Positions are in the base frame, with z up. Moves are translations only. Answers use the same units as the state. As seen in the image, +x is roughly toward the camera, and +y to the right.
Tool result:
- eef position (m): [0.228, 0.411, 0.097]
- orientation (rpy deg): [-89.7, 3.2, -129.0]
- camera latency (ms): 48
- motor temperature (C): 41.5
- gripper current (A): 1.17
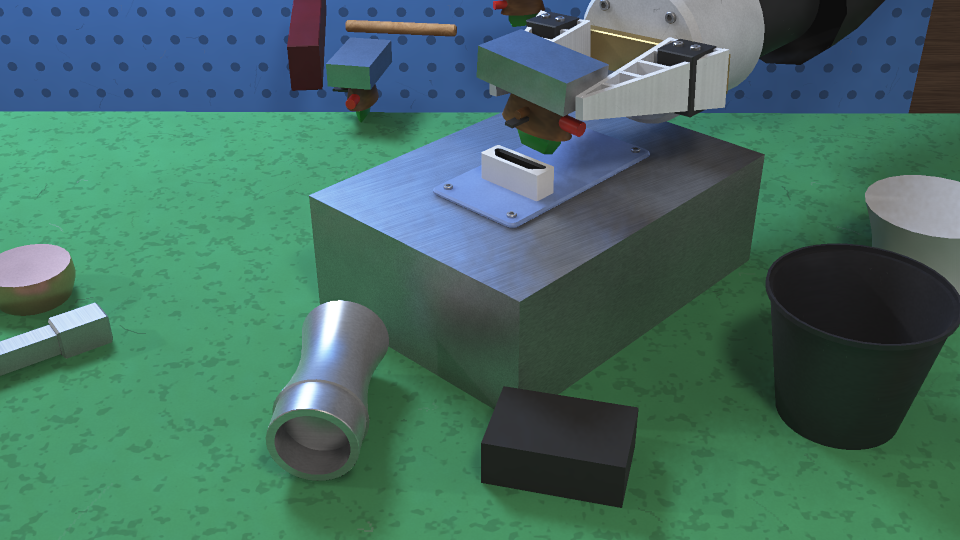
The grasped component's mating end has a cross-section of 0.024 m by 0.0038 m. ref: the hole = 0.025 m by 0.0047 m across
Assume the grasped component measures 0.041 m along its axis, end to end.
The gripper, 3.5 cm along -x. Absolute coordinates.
[0.193, 0.411, 0.097]
